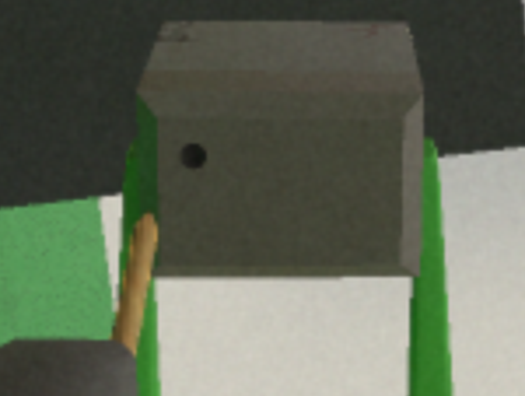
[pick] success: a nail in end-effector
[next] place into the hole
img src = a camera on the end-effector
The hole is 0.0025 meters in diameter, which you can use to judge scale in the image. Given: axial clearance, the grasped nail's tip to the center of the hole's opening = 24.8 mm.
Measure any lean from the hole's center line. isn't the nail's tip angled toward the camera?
yes
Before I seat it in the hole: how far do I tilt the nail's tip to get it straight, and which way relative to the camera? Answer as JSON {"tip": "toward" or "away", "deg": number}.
{"tip": "away", "deg": 9}
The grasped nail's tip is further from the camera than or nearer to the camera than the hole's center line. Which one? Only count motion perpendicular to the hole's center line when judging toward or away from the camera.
Nearer
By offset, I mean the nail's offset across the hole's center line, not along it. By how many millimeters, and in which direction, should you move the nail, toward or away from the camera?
2.4 mm away from the camera
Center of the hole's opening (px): (193, 156)
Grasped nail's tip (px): (149, 213)
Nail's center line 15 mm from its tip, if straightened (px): (129, 284)
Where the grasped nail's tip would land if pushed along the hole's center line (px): (174, 125)
